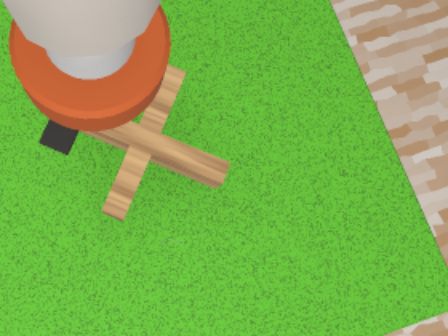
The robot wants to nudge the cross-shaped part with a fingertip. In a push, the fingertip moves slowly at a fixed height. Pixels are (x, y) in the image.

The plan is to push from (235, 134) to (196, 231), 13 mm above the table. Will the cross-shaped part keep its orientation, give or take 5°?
No

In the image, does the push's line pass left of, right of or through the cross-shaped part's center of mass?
Right of it

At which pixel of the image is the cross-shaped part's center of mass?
(144, 143)
